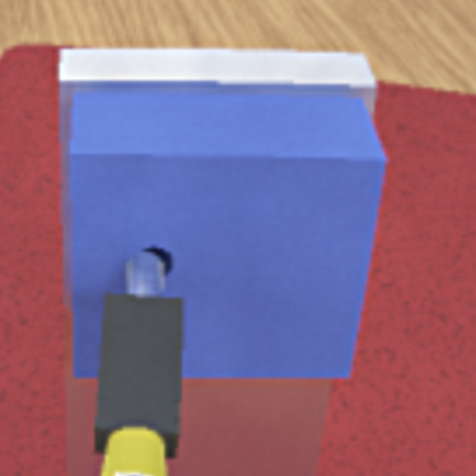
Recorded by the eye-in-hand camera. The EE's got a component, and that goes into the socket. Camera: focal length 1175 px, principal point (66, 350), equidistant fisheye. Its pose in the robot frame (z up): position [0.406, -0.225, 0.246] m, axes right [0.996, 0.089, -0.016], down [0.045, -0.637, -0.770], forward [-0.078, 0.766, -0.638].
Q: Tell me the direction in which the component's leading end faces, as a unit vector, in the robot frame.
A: [0.00, 0.98, 0.21]
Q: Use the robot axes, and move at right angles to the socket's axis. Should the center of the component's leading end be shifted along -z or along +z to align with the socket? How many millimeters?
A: -z, 1.0 mm
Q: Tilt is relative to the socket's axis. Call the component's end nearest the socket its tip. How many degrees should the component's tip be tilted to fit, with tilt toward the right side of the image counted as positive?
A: -4°
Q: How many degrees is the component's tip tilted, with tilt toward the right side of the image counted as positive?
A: 4°
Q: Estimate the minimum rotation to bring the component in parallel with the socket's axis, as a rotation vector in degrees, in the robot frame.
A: [-12, -1, 3]
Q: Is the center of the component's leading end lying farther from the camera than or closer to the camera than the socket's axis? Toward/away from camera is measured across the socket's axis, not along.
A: Closer
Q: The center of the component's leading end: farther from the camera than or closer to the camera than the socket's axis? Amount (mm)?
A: Closer, 1.1 mm
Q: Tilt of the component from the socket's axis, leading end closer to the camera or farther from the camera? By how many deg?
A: Closer, 12°
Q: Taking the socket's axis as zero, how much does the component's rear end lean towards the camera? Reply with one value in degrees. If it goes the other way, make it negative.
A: -12
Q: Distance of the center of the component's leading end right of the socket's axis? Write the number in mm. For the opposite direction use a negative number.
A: -1.3
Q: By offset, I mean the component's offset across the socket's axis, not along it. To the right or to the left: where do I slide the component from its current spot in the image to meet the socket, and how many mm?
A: To the right, 1.3 mm
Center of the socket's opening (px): (154, 263)
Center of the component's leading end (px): (145, 260)
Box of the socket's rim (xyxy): [134, 247, 173, 279]
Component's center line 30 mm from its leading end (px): (137, 414)
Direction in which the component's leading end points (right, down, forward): [0.08, -0.79, 0.61]
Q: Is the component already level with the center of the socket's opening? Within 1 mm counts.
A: Yes
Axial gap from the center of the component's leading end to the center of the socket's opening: 0.6 mm
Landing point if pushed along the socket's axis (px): (145, 258)
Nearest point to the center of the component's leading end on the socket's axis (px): (154, 265)
